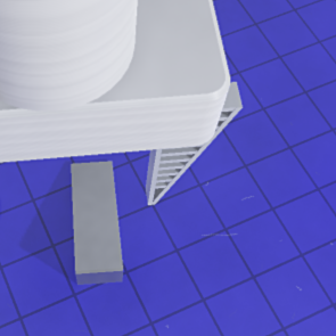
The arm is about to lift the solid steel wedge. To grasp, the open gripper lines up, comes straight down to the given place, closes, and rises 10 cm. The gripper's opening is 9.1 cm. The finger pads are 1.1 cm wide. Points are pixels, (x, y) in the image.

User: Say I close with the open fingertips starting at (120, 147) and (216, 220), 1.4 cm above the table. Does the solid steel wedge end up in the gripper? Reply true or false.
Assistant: false
